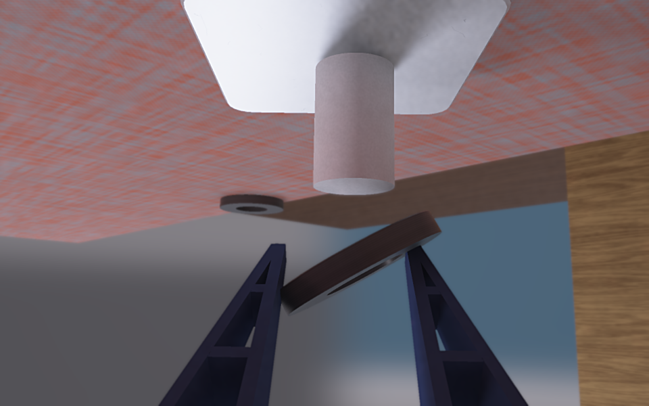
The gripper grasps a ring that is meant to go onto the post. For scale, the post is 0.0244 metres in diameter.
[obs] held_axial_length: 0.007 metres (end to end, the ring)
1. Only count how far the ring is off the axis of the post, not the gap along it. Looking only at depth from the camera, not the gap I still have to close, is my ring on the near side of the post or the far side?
It's on the far side.

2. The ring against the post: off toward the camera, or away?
away

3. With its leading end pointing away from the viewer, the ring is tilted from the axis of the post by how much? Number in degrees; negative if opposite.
0

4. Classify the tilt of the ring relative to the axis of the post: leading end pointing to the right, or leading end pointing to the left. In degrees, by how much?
left, 29°

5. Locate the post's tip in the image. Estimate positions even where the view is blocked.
(353, 187)

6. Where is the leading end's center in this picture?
(353, 253)

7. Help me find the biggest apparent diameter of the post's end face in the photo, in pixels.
81 px

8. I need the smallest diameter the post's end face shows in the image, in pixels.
17 px

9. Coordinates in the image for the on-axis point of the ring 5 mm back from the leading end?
(361, 267)

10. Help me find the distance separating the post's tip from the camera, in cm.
18.0 cm

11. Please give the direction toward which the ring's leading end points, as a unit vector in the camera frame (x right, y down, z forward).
[-0.47, -0.86, 0.18]

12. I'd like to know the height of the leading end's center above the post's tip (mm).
19.2 mm

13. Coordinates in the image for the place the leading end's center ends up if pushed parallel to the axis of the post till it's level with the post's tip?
(353, 192)

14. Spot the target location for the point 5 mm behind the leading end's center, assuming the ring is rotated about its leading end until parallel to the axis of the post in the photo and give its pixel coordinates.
(353, 269)

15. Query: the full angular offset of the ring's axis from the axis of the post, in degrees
29°

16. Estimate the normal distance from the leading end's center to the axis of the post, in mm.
7.4 mm
